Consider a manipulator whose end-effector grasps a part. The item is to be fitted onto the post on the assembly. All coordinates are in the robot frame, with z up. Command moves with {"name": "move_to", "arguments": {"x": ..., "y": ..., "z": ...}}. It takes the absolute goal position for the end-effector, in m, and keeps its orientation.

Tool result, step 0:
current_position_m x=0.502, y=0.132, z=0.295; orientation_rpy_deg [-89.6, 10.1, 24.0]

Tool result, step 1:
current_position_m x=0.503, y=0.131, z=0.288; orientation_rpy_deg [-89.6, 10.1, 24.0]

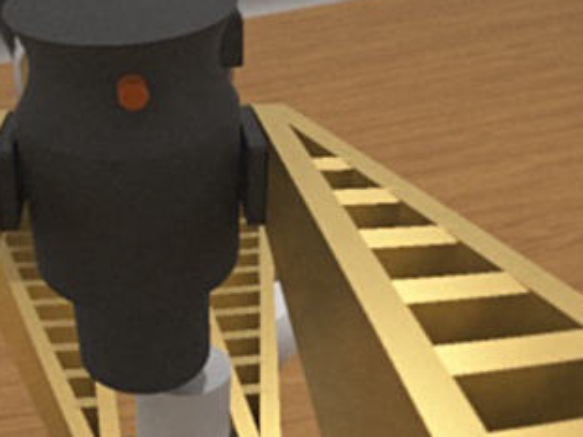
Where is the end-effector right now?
x=0.503, y=0.131, z=0.288
